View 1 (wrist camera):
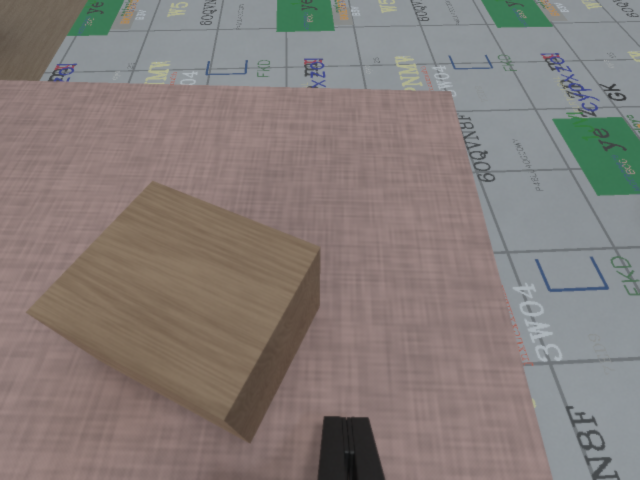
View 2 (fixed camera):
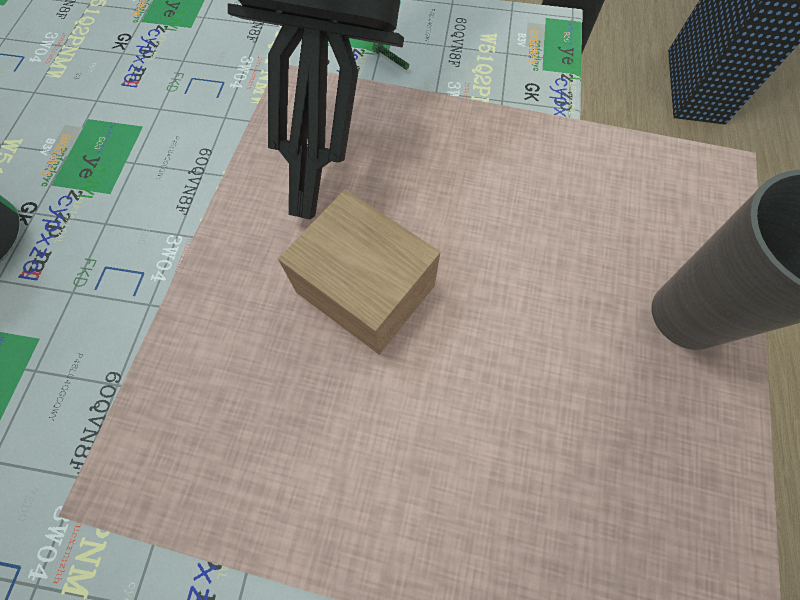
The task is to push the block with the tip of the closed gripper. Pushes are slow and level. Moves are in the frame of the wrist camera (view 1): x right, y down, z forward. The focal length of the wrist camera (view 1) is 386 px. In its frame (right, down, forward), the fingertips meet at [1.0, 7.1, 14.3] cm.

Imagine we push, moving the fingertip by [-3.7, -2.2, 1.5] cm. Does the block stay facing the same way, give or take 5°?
Yes.

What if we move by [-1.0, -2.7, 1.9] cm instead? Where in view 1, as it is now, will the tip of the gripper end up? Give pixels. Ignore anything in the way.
[318, 342]
